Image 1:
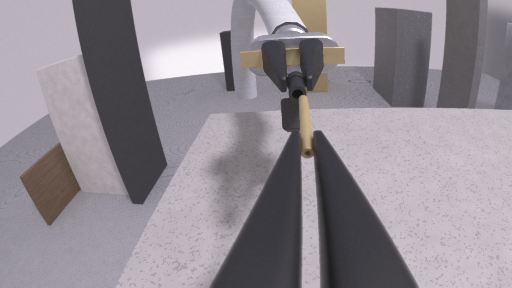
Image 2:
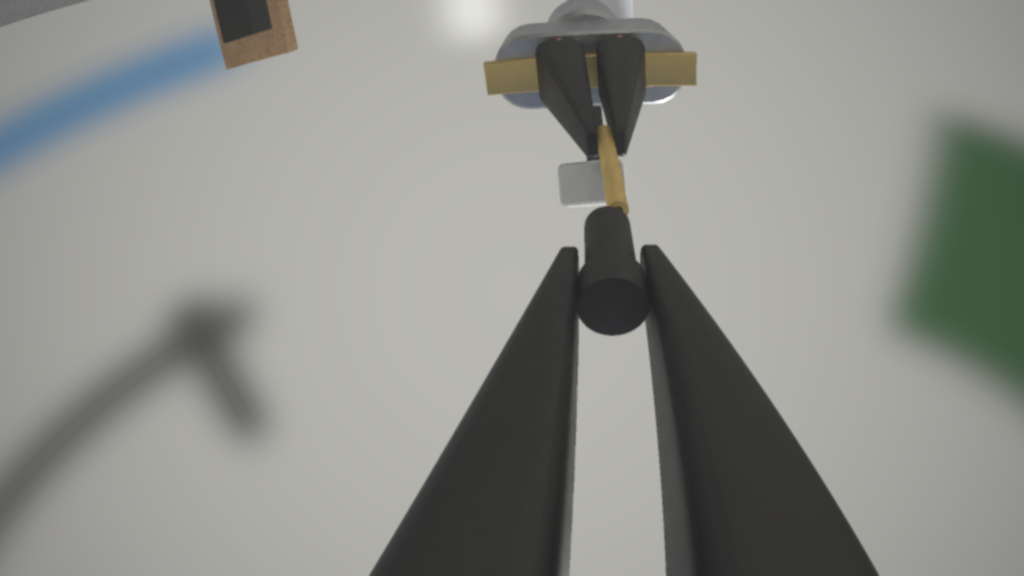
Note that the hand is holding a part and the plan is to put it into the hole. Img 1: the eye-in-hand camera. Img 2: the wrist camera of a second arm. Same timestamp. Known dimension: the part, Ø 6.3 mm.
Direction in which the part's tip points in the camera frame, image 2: [-0.09, 0.61, -0.79]
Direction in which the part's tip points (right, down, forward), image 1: [0.13, -0.54, 0.83]
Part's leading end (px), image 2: (618, 210)
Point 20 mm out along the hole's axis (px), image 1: (299, 105)
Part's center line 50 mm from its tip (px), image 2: (606, 145)
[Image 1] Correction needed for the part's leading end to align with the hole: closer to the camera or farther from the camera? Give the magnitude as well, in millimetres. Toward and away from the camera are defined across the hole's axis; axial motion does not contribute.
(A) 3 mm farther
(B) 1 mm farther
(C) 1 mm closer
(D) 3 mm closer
C
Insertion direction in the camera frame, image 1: [0.11, -0.50, 0.86]
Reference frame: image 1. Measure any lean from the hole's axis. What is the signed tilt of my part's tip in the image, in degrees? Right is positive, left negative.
2°
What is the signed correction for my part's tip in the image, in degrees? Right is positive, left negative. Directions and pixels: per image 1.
-2°
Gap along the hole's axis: 8 mm
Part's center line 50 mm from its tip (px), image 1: (306, 138)
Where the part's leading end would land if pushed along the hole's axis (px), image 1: (302, 95)
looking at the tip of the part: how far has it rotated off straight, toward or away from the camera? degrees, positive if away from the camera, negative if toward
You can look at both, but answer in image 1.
-3°
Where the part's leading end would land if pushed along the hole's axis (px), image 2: (619, 223)
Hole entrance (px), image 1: (297, 94)
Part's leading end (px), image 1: (303, 99)
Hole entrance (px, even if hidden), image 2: (607, 226)
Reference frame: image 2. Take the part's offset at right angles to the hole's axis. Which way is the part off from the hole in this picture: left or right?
right
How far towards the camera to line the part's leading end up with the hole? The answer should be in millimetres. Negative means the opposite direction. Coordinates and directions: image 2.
-1
